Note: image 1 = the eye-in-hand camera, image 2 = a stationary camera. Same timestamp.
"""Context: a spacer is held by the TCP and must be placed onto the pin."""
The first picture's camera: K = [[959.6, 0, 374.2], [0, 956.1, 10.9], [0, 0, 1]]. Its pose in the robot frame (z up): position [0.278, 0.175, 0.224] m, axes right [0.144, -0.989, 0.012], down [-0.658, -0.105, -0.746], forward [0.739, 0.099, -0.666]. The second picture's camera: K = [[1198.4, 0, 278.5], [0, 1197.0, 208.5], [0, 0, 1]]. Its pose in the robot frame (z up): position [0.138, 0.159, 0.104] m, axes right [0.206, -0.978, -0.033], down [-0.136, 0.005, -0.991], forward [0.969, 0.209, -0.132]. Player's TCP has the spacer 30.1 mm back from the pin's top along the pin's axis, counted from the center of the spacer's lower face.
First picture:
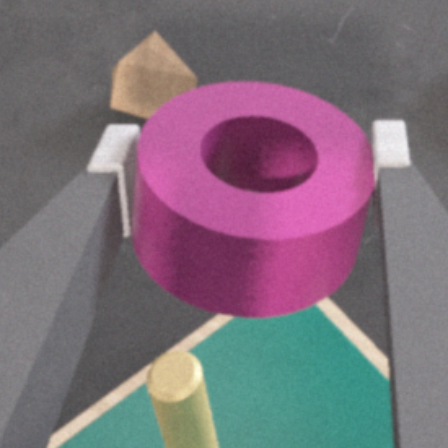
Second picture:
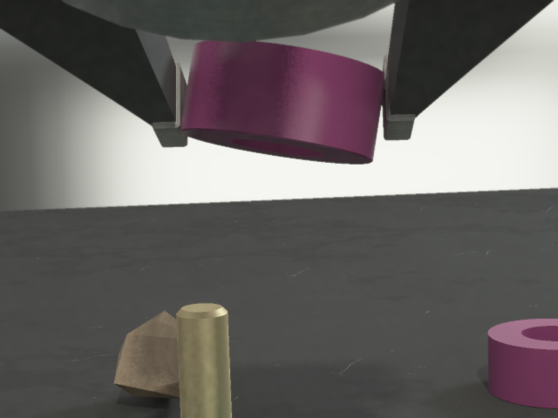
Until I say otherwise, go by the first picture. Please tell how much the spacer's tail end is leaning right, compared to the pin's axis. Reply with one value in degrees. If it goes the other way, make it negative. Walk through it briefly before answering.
Bottom at (247, 229)
10 mm back along its center line: (254, 186)
If it were straight, that would be at (242, 193)
The difference has a component of 13.3 px right
At about 6.05 px/mm, that's 13.3 / 6.05 = 2.2 mm
Its tail end leans asin(2.2 / 10) = 13° that way, so its bottom points left
=> 13
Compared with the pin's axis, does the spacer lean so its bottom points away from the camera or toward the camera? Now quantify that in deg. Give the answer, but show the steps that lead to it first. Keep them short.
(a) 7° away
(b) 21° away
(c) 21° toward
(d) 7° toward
Bottom at (247, 229)
10 mm back along its center line: (254, 186)
If it were straight, that would be at (242, 193)
The difference has a component of 6.0 px away from the camera
At about 4.75 px/mm, that's 6.0 / 4.75 = 1.3 mm
Its tail end leans asin(1.3 / 10) = 7° that way, so its bottom points toward the camera
=> d
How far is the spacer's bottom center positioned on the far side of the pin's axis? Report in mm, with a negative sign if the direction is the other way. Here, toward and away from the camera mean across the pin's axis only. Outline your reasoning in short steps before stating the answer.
The first picture: bottom at (247, 229), pin at (173, 373)
The second picture: bottom at (276, 147), pin at (201, 307)
Let g be the gap along the axis, d the offset away from the first picture's camera, and s the offset to the right in the first picture
s ≈ 17.4 mm
In the first picture it looks 18.6 mm out along the axis: 0.49 g + 0.87 d - 0.08 s = 18.6
In the second picture it looks 31.2 mm out along the axis: 0.98 g + 0.21 d + 0.03 s = 31.2
Solving: g = 30.0 mm, d = 6.1 mm
=> 6.1
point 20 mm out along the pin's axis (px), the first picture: (158, 315)
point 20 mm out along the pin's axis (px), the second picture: (197, 206)
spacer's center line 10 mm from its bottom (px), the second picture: (283, 99)
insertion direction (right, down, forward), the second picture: [0.03, 0.99, 0.13]
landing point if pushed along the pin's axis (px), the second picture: (281, 294)
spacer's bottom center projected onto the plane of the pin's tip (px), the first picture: (259, 320)
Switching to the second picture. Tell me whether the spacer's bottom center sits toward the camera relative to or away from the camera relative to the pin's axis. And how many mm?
9.3 mm away
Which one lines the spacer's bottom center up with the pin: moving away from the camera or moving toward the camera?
toward
